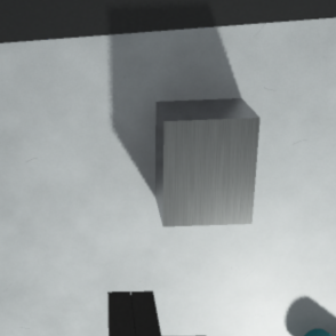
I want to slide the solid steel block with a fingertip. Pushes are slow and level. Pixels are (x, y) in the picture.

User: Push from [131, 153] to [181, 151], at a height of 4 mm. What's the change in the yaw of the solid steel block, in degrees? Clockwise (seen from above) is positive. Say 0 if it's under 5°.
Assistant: 0
